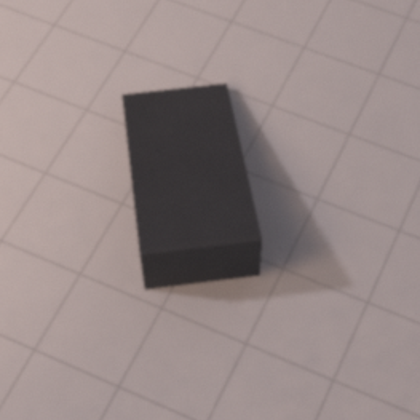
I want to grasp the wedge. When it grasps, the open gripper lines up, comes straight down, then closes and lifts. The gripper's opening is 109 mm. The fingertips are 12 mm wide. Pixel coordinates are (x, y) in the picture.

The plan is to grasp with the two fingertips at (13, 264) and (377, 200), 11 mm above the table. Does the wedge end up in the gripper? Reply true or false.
true
